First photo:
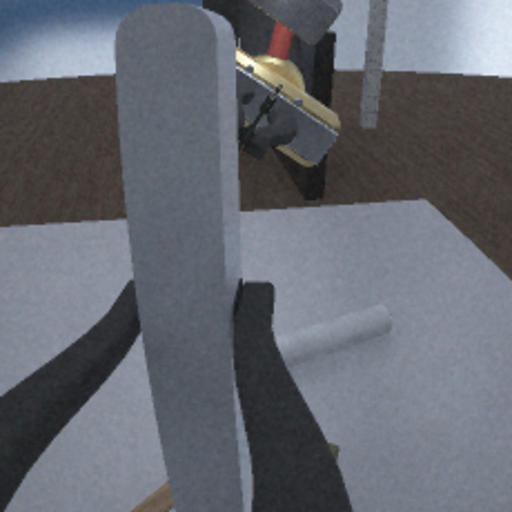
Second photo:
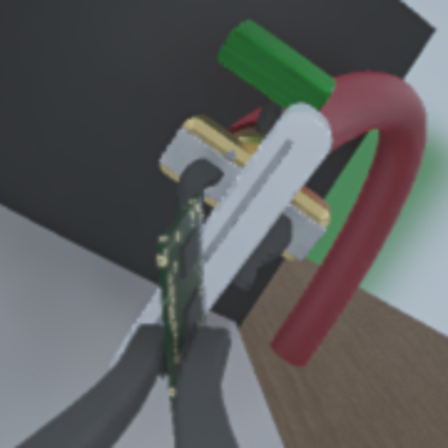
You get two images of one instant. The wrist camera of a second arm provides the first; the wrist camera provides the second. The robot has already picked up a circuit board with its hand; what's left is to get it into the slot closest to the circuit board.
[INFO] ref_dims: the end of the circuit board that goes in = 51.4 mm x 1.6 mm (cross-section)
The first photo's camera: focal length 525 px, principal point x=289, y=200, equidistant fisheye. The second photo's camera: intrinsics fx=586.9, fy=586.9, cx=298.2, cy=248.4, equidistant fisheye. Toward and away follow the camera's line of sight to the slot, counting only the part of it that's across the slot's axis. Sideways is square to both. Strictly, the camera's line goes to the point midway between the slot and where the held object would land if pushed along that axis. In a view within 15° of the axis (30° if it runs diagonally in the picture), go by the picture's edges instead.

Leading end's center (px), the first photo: x=237, y=148
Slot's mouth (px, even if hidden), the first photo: x=210, y=170
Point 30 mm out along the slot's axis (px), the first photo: x=227, y=145
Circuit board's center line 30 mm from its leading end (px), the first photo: x=246, y=136
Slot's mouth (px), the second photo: x=245, y=203
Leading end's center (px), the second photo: x=202, y=295
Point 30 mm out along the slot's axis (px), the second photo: x=233, y=229
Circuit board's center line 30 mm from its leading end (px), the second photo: x=172, y=360
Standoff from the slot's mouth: 62 mm
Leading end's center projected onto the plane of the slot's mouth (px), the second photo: x=235, y=221
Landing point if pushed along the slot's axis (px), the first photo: x=208, y=200

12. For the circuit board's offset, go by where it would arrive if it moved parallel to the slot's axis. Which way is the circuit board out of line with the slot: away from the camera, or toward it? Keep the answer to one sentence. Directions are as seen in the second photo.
It is out of line away from the camera.

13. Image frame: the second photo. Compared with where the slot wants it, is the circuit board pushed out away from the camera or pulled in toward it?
Pushed out

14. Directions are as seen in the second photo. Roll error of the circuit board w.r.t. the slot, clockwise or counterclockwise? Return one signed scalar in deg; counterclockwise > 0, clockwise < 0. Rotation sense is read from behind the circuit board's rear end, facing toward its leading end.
34.7

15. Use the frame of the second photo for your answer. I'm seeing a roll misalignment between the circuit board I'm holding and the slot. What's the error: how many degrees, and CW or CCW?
34.7° CCW

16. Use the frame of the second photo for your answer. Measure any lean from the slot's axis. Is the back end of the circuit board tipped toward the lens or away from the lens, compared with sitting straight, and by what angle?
Away from the lens, 1.9°

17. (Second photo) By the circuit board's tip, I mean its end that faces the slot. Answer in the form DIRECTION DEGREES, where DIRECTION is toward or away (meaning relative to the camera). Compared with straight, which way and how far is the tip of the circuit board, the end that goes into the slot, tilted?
toward 1.9
